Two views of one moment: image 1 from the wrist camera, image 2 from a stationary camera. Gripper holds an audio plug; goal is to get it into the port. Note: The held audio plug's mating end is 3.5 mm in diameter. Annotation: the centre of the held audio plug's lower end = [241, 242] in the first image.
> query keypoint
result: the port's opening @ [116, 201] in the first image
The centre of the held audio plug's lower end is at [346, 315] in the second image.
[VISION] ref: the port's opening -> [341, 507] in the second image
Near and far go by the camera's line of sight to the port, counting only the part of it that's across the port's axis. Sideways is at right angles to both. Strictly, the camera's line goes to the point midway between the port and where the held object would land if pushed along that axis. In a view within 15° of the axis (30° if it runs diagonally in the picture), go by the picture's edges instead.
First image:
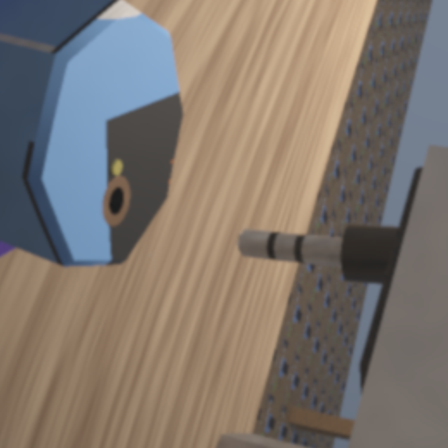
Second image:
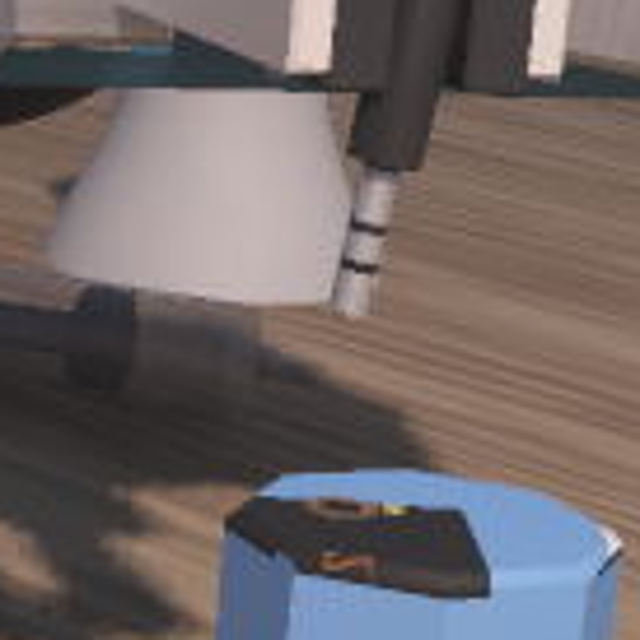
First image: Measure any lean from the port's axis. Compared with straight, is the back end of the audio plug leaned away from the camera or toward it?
Toward the camera
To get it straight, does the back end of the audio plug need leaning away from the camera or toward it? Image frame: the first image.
Away from the camera
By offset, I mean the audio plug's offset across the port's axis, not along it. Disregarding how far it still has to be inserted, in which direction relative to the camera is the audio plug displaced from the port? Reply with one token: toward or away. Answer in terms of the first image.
away
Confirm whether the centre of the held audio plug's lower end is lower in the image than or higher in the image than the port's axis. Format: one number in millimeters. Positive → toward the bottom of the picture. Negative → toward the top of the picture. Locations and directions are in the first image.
+0.9
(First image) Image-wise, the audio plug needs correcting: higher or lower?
Higher
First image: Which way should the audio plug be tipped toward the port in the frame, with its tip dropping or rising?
rising
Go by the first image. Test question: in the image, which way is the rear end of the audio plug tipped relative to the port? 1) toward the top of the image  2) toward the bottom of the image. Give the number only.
1
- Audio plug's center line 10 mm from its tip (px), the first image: [317, 250]
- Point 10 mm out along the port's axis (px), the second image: [351, 402]
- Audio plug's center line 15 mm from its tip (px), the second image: [385, 151]
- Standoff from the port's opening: 18.0 mm
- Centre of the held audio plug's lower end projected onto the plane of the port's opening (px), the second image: [327, 507]
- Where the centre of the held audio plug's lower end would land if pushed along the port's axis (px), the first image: [118, 208]
